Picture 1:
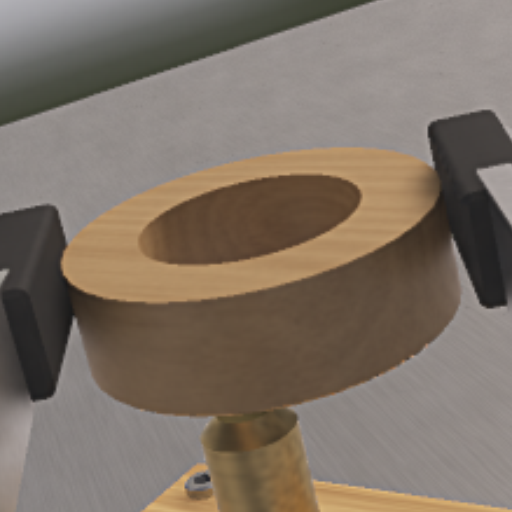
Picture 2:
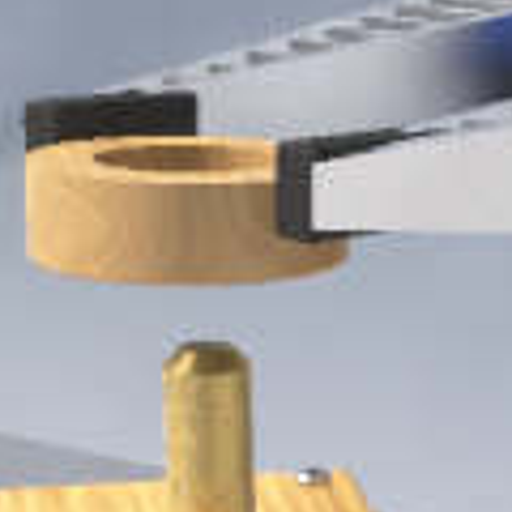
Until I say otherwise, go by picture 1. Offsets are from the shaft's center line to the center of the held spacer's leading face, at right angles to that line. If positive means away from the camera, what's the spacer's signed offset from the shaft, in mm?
-2.7 mm
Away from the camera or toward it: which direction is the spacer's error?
Toward the camera.
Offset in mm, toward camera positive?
2.7 mm
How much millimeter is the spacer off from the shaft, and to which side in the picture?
4.4 mm to the right
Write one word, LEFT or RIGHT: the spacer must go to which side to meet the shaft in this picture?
LEFT
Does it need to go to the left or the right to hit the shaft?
left
